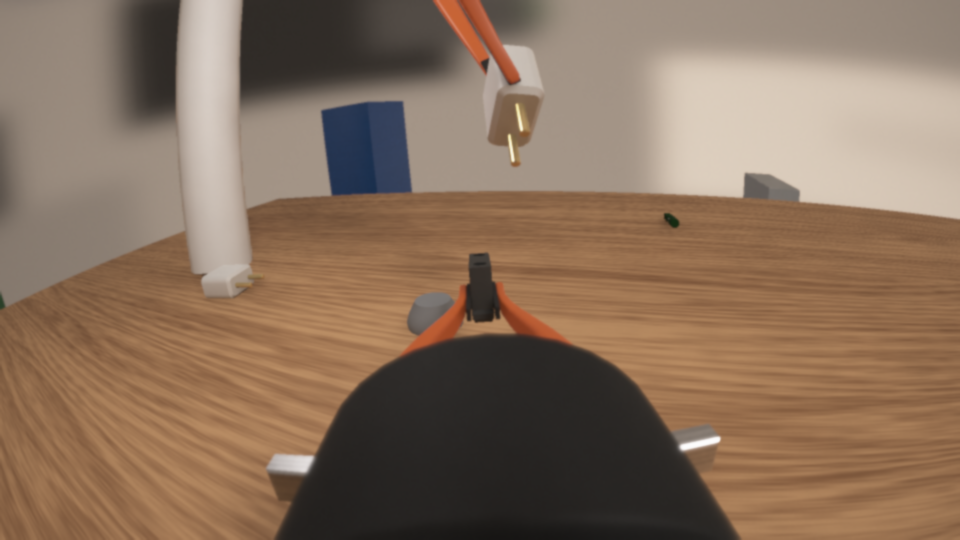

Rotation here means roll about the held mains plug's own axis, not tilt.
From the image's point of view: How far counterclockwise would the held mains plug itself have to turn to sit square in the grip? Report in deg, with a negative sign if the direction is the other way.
+14

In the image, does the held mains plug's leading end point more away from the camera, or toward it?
toward

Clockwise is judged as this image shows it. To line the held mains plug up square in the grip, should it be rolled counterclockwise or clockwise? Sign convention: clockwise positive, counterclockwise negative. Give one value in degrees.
-14
